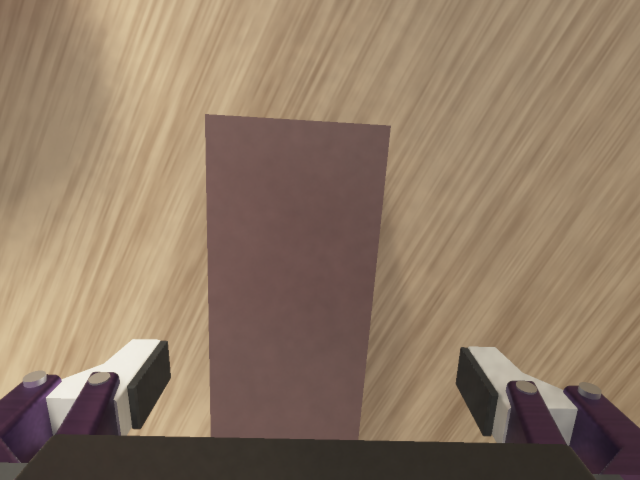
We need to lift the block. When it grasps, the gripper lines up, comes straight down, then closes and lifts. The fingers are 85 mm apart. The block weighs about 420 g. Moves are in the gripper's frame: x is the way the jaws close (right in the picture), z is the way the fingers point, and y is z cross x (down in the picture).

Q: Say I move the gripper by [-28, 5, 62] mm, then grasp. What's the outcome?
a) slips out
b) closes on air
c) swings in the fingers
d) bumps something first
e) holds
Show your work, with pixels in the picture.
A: Open fingertips: [157, 290] and [347, 294]
Their height above the table: 21 mm
Way in: a finger hits the block at [358, 312].
Answer: d

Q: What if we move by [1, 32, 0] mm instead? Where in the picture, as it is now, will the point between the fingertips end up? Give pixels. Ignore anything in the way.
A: [316, 451]

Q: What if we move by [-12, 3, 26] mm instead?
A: [282, 327]
